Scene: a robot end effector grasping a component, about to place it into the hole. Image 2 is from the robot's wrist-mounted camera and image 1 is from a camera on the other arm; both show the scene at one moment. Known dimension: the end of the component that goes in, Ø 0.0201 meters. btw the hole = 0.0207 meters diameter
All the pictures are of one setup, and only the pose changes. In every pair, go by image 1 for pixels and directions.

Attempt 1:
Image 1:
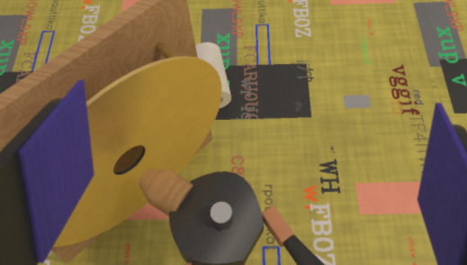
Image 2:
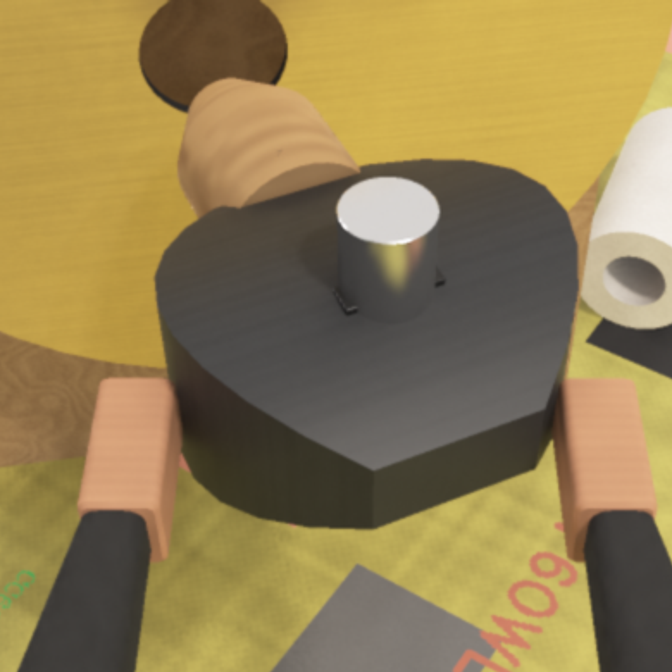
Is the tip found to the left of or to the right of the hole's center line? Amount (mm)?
0.0 mm

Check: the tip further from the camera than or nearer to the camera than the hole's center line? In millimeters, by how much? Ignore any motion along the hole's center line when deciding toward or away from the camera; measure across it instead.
0.0 mm
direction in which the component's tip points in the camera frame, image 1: [-0.85, -0.41, 0.32]

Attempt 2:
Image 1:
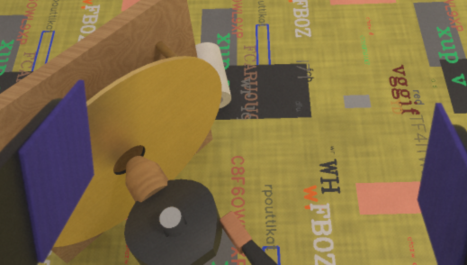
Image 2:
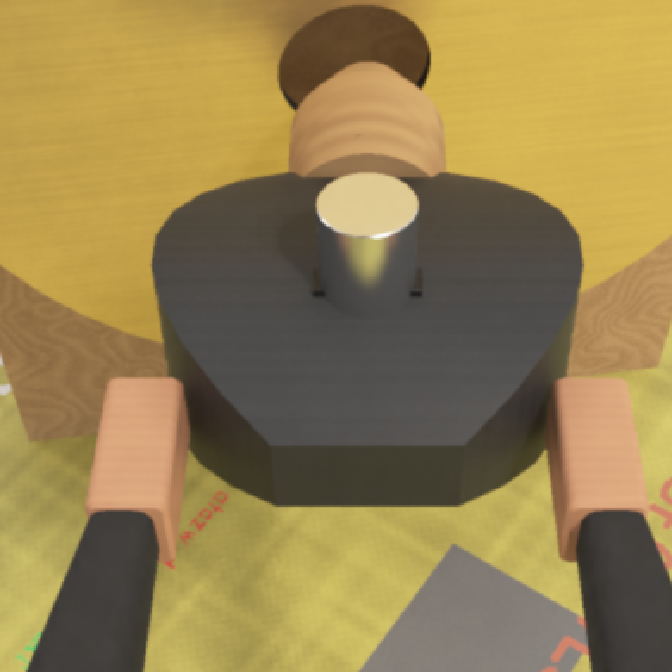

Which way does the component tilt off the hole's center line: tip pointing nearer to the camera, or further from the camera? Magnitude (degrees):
further, 7°

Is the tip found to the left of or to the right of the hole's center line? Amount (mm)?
right, 1.1 mm

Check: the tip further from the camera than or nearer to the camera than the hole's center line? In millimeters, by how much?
further, 3.3 mm
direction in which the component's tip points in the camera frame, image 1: [-0.56, -0.59, 0.58]

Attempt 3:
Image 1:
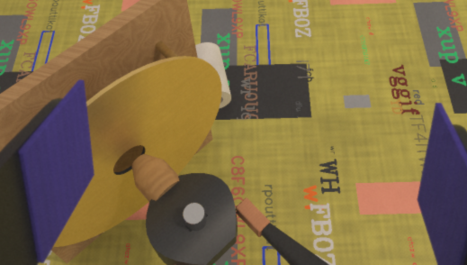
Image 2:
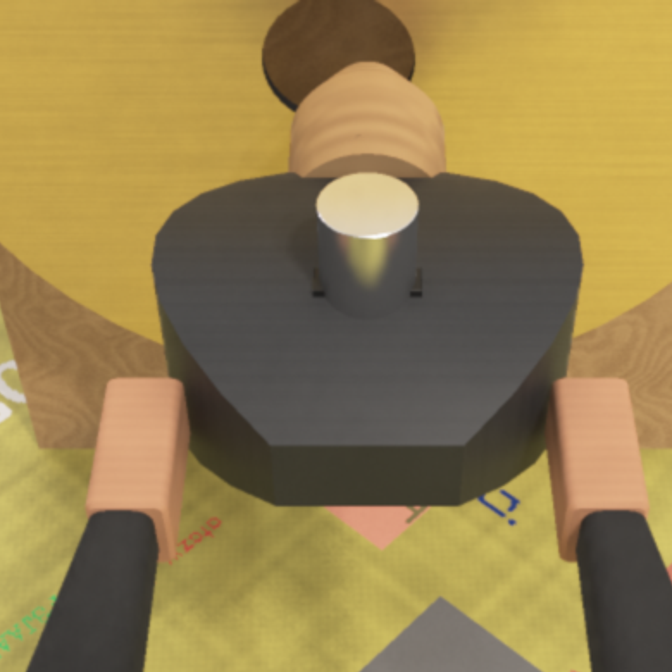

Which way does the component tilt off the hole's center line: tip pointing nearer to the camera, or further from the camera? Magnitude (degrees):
0°

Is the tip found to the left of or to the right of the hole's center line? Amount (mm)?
right, 3.5 mm

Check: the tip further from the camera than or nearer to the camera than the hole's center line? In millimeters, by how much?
further, 3.9 mm
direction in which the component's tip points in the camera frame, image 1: [-0.69, -0.57, 0.44]

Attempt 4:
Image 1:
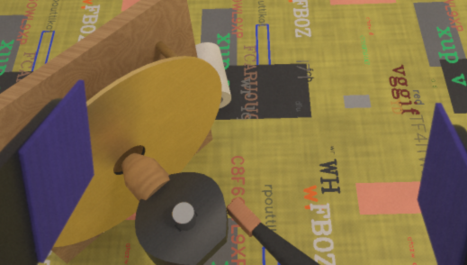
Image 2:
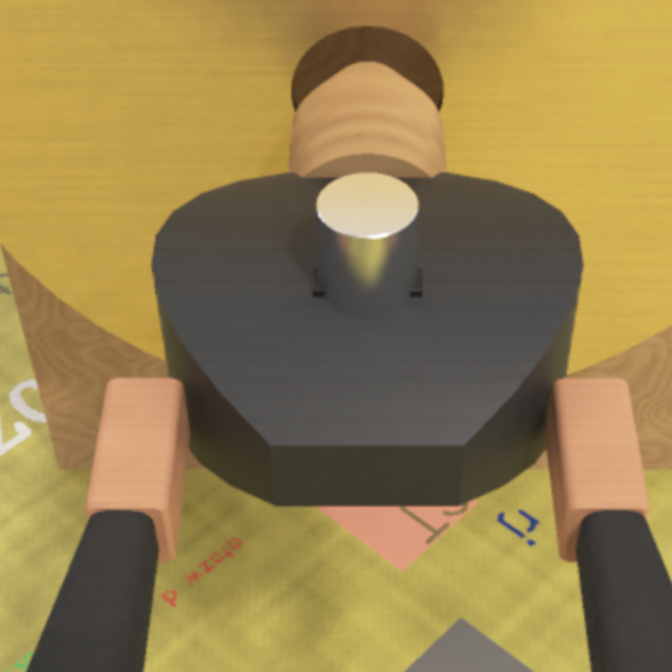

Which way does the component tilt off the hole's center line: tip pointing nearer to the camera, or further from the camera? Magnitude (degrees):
0°

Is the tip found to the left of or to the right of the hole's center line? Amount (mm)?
0.0 mm

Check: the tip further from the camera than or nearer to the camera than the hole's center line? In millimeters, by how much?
0.0 mm
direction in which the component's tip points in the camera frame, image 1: [-0.69, -0.57, 0.44]
